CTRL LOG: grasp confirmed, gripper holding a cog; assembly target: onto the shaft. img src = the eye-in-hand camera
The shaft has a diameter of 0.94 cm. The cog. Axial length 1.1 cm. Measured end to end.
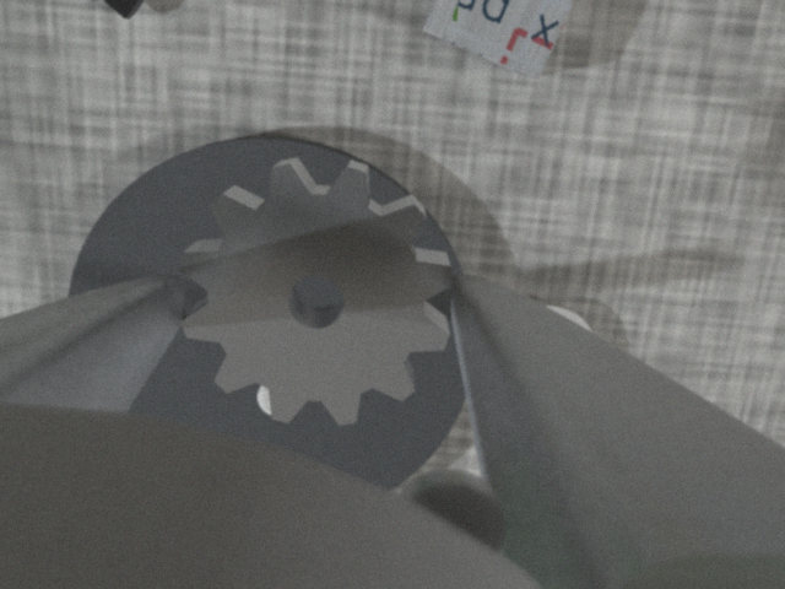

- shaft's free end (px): (276, 401)
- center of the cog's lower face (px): (321, 286)
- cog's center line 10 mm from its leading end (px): (316, 301)
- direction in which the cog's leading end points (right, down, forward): [0.00, -0.30, 0.95]
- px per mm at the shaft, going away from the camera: 4.0
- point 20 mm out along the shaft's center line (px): (261, 444)
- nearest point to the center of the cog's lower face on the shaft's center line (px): (271, 415)
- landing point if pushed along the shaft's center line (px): (324, 277)
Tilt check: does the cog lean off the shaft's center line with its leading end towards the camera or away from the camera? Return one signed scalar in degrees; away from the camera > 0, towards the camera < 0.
0
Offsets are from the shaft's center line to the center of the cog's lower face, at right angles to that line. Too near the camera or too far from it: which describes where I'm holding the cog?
Too near the camera.
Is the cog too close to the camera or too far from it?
Too close
